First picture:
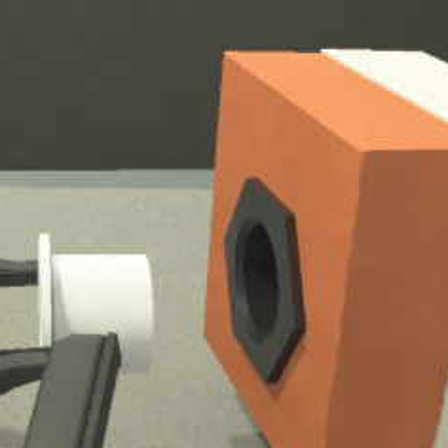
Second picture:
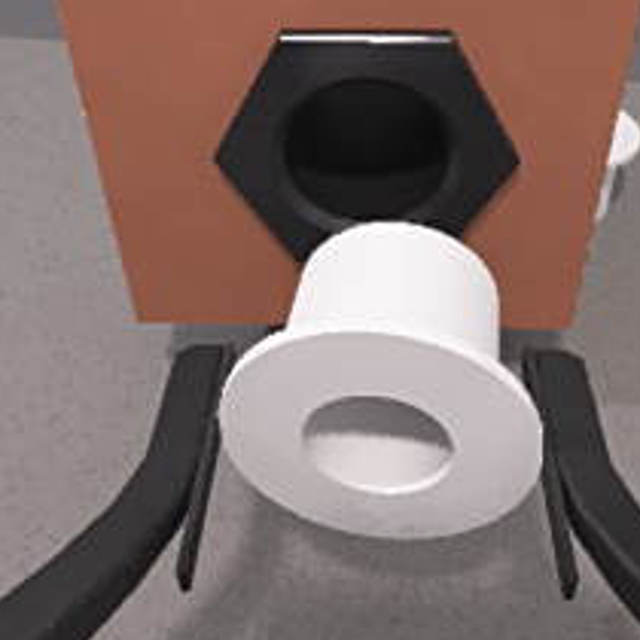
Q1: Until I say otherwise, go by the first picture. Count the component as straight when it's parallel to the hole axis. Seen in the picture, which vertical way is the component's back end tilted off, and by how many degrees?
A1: Up, 3°
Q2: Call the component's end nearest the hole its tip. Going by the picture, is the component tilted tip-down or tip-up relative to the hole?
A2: tip-down
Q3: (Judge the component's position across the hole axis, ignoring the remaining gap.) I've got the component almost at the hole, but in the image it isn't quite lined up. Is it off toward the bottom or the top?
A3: bottom
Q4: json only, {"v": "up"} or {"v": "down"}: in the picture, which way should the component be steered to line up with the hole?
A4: {"v": "up"}
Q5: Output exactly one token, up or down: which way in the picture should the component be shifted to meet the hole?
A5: up
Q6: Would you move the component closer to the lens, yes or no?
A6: No
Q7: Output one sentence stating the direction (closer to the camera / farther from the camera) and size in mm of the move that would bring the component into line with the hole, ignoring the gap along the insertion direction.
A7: Move it 3 mm farther from the camera.
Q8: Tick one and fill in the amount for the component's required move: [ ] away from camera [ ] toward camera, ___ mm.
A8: Away from camera, 3 mm
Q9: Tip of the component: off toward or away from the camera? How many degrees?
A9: Toward, 6°
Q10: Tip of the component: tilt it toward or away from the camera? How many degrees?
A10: Away, 6°
